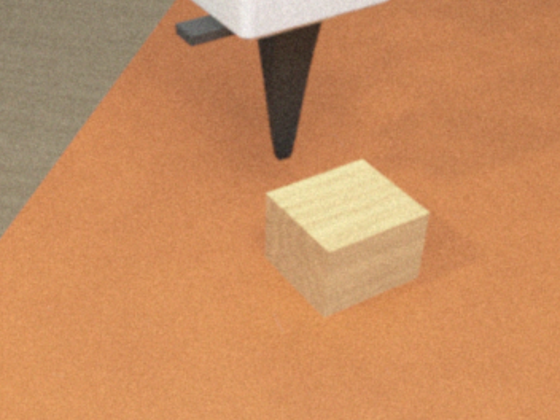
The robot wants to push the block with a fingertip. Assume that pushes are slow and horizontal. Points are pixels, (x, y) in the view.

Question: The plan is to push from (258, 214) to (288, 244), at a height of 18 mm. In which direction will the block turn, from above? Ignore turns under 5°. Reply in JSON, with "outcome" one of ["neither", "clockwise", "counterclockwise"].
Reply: {"outcome": "counterclockwise"}
